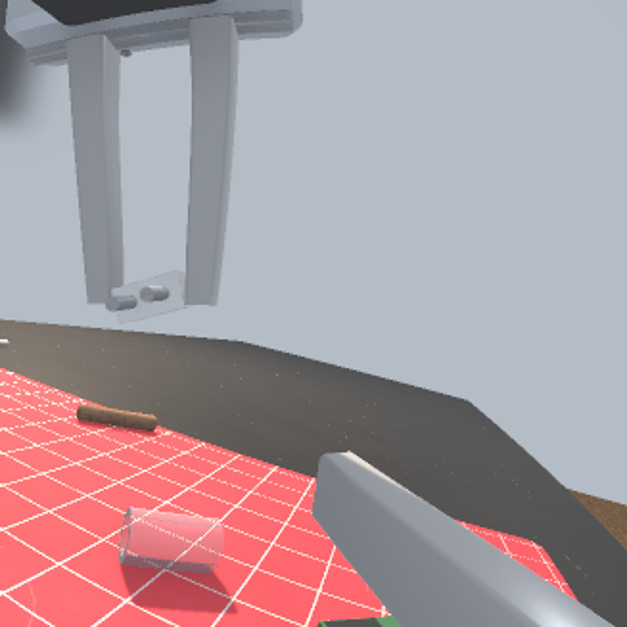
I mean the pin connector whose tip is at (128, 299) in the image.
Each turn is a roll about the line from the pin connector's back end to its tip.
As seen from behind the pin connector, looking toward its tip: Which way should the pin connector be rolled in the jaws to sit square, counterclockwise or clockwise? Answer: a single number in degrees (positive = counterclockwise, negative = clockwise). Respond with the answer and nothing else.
15
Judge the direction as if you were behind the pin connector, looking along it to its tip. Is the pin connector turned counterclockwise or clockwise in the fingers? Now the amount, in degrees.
clockwise, 15°
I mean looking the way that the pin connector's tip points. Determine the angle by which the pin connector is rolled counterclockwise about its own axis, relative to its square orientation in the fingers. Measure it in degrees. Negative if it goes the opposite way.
-15
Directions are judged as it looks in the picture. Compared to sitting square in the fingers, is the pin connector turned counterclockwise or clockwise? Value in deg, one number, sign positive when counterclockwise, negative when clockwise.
15
